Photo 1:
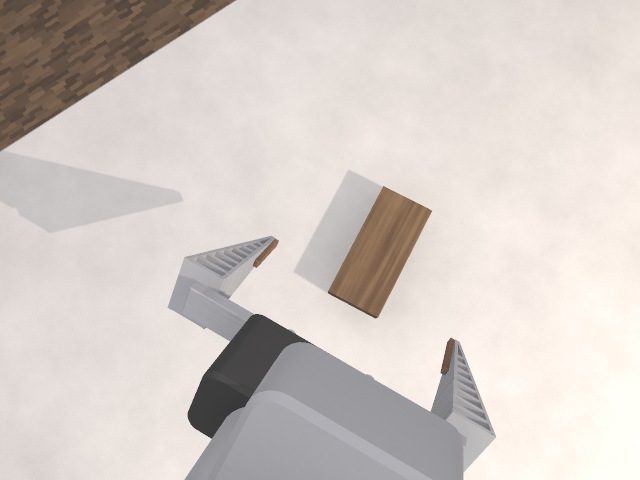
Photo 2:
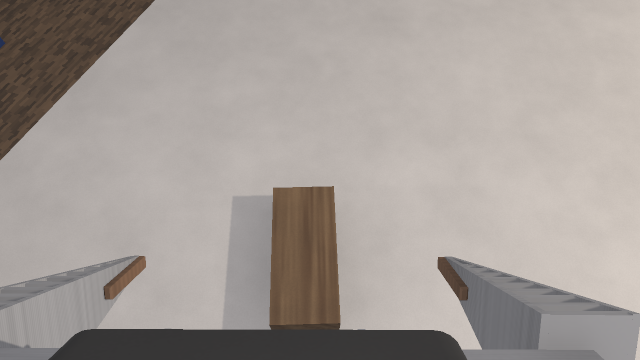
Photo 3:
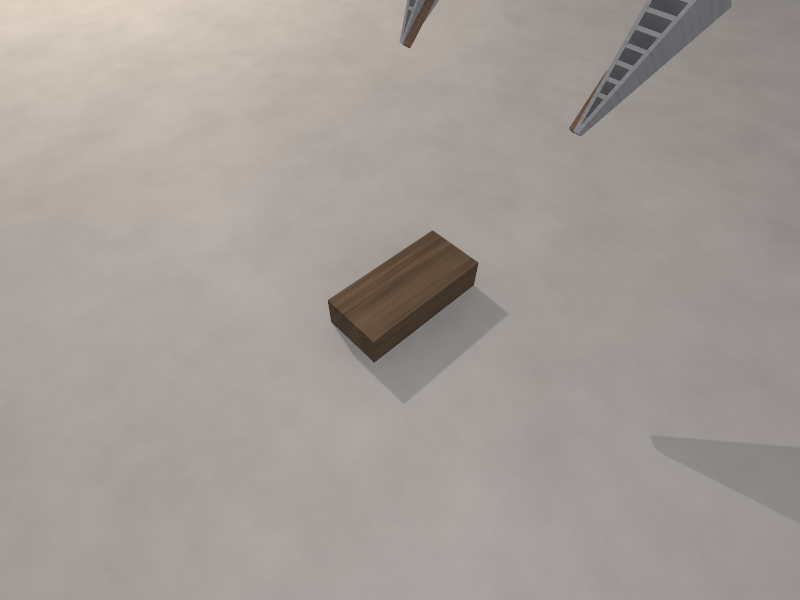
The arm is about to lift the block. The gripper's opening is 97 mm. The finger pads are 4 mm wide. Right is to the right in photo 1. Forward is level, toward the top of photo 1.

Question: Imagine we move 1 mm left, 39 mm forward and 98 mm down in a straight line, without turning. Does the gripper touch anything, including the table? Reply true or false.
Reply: false
